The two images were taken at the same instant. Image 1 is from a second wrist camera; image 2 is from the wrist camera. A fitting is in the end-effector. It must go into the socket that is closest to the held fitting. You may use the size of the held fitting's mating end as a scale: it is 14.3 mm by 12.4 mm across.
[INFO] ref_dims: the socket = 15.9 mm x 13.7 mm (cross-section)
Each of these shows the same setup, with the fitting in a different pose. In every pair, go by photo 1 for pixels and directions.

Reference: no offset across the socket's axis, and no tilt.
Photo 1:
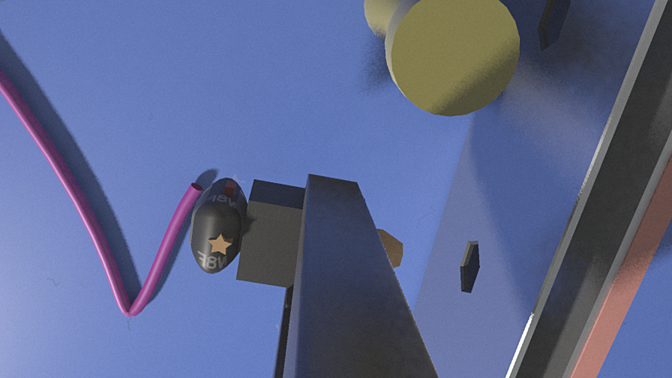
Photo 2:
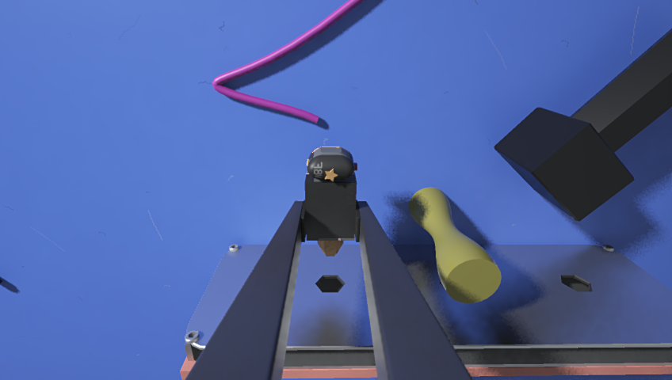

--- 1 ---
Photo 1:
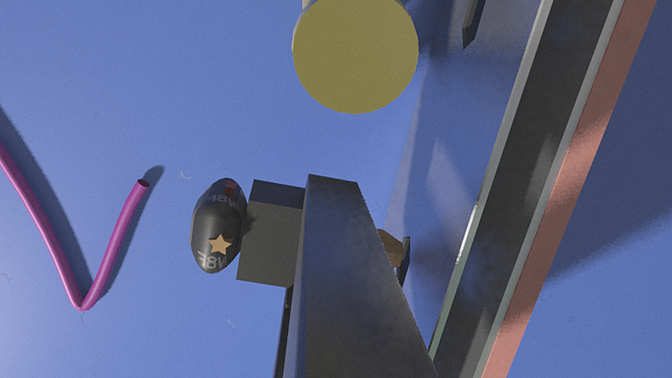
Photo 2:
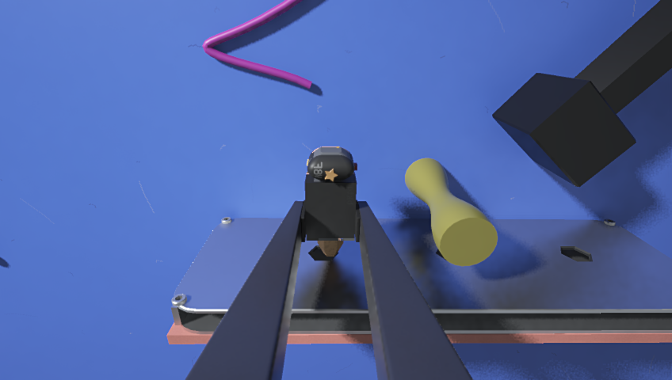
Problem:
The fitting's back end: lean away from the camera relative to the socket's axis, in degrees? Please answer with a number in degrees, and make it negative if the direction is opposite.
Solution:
0

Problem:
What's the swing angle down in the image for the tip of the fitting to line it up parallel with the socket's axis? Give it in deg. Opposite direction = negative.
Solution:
0

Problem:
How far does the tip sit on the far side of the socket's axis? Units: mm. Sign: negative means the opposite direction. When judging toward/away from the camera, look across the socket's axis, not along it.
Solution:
-5.0
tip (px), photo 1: (400, 254)
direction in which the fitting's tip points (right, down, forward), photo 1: [0.98, 0.17, 0.10]

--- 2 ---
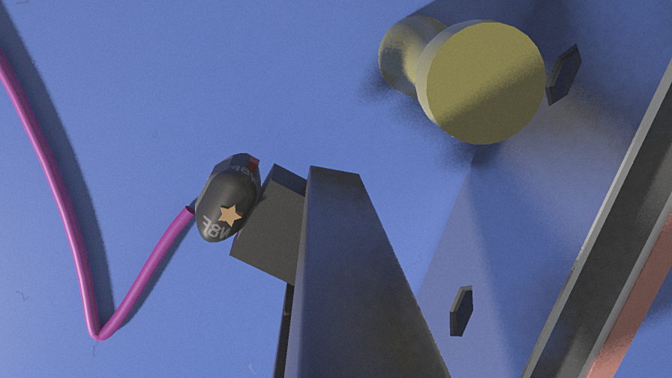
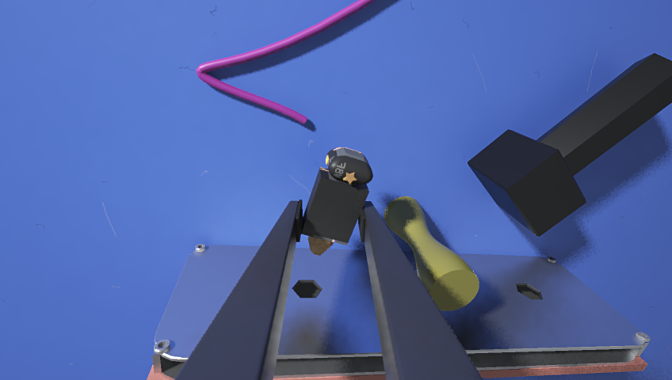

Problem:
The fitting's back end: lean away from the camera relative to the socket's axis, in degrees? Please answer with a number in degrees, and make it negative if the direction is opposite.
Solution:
-5

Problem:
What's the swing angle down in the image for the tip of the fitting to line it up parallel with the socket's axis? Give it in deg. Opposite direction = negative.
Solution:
-10

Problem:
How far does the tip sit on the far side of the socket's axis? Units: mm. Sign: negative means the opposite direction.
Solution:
2.0
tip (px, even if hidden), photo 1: (389, 276)
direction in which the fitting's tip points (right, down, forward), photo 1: [0.87, 0.45, 0.21]
